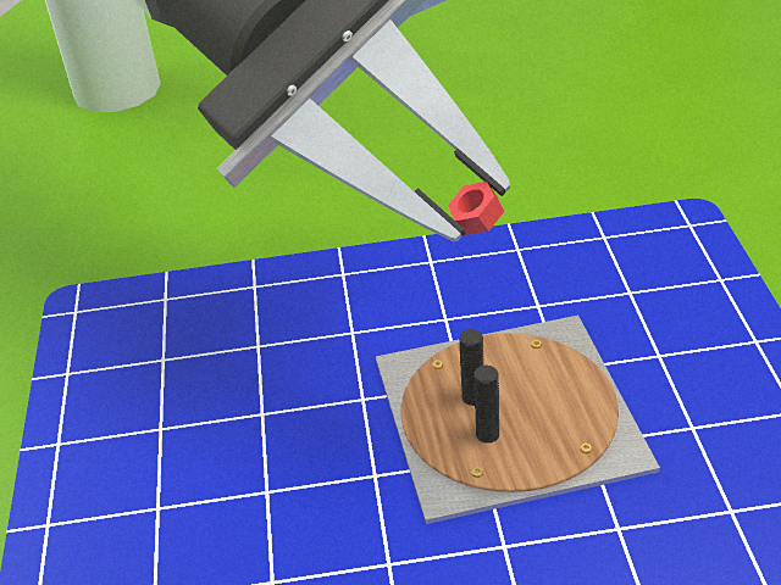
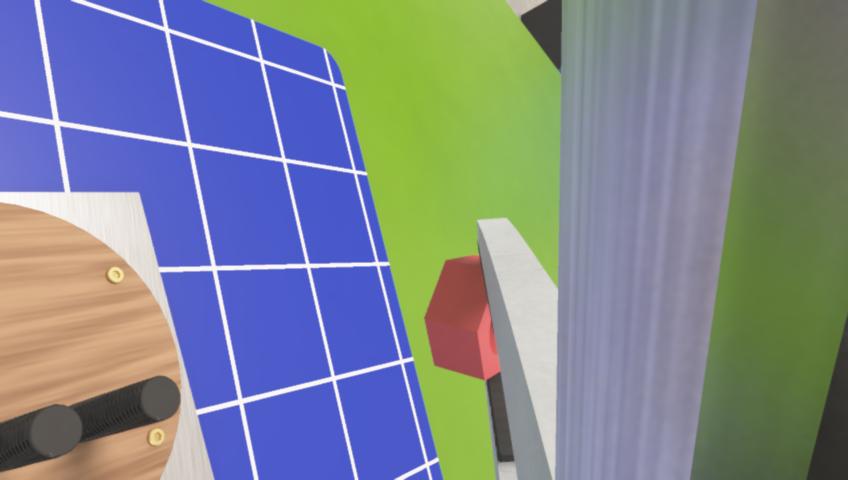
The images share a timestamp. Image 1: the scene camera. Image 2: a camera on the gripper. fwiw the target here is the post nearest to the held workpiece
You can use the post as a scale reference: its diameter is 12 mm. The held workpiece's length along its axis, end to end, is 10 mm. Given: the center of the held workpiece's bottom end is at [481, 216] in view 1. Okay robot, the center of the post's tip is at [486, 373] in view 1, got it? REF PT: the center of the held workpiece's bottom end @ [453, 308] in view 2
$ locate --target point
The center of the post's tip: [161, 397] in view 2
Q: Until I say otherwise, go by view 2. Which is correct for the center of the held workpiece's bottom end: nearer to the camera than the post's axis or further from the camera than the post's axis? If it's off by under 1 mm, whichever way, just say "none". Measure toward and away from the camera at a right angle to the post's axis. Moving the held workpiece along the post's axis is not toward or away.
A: none
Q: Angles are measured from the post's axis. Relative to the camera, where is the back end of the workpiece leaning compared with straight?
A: Away from the camera
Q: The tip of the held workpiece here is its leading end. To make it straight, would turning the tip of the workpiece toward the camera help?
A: No
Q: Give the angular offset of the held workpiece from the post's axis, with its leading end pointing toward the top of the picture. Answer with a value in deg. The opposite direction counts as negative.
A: 27
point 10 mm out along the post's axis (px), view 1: [485, 357]
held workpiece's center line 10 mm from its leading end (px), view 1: [470, 201]
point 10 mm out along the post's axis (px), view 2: [184, 390]
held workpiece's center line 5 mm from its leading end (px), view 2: [477, 314]
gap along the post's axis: 92.7 mm
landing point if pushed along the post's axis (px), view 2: [161, 397]
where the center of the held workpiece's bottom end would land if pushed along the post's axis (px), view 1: [486, 373]
